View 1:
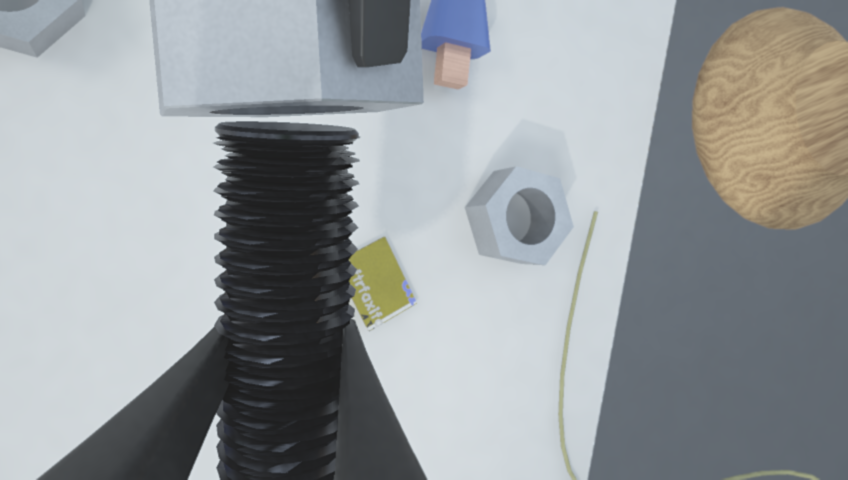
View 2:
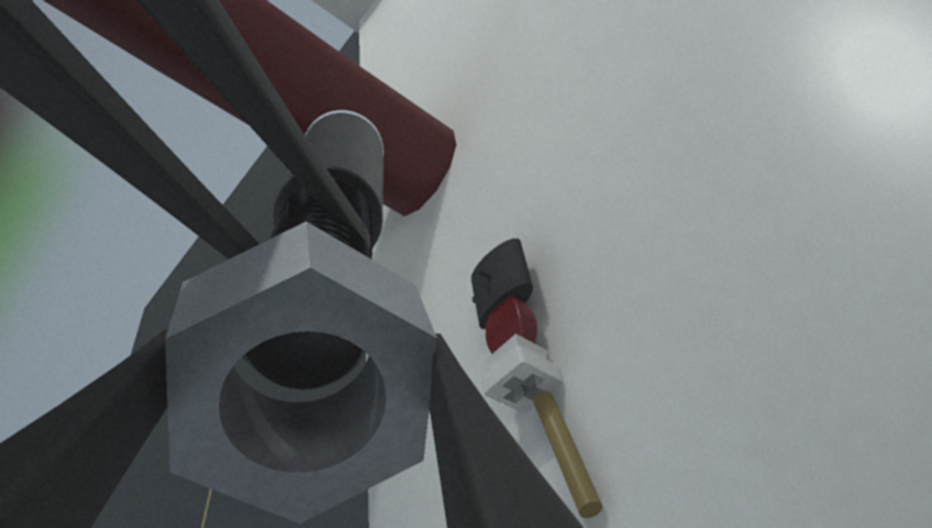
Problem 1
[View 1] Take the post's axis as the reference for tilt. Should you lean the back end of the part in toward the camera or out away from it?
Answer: toward
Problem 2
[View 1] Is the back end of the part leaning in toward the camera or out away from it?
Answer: away
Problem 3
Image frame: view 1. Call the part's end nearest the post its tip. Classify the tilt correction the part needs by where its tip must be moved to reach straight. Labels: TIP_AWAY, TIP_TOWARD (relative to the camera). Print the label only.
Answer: TIP_AWAY
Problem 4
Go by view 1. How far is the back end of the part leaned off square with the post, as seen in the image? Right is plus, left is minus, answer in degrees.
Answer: -4°
